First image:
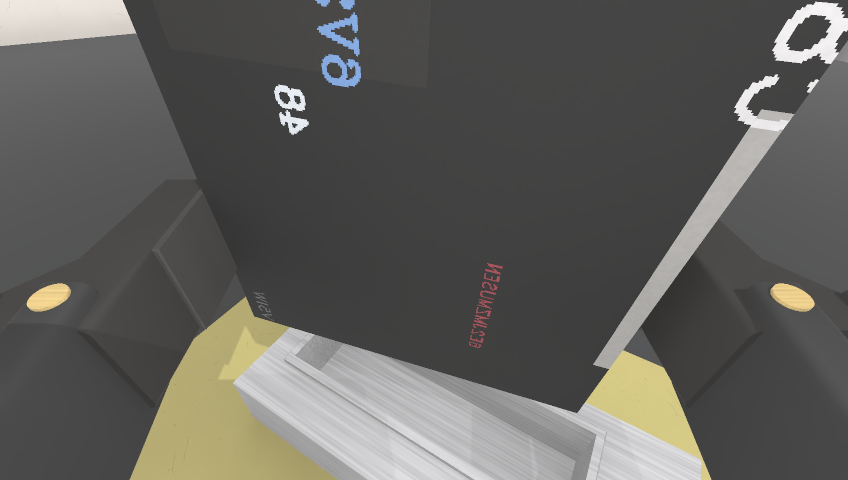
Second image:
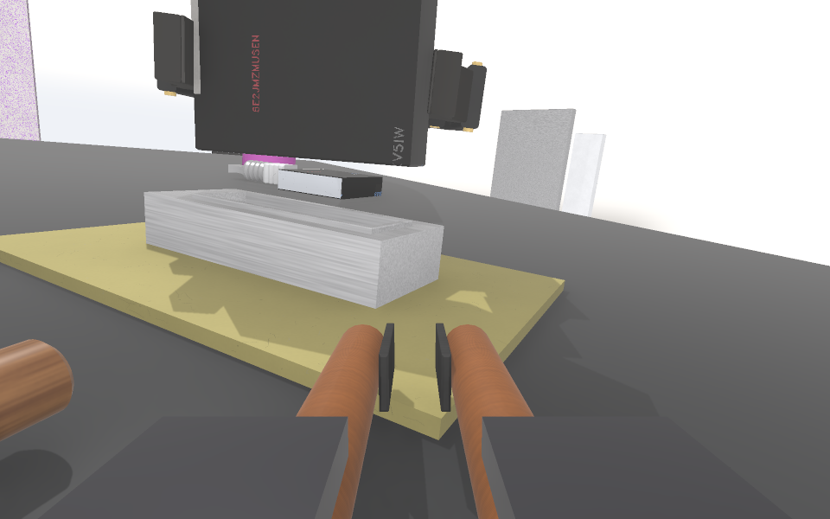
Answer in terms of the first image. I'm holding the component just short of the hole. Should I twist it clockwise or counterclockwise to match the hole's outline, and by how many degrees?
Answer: Clockwise, 13.7 degrees.

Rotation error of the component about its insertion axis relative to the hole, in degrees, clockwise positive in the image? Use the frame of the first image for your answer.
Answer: -13.7

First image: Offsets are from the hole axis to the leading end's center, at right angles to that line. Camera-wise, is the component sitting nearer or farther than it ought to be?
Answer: farther

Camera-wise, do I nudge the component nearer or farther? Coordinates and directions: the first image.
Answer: nearer

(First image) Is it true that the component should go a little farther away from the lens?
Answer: No

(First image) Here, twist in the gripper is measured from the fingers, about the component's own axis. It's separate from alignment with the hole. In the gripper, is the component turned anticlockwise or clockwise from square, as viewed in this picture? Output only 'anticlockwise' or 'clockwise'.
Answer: clockwise

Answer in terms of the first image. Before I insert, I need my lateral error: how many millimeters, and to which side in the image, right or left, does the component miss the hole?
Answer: 6.3 mm, left
